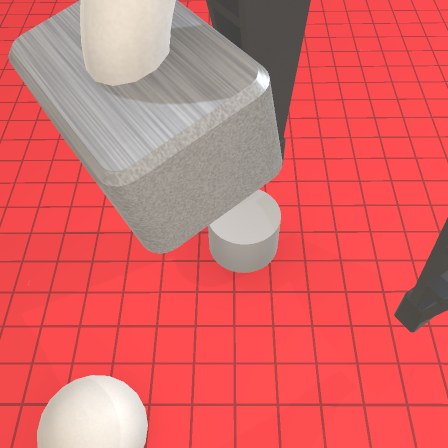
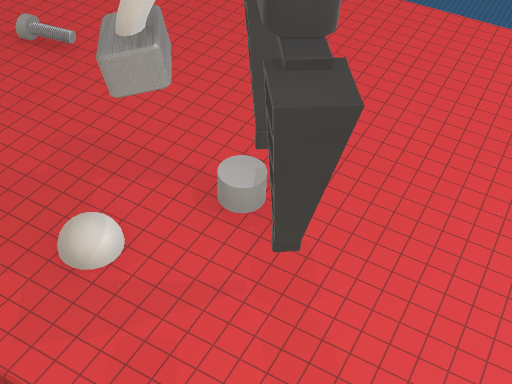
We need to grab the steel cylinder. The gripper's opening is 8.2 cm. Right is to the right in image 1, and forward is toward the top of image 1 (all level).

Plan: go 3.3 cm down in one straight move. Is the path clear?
No.
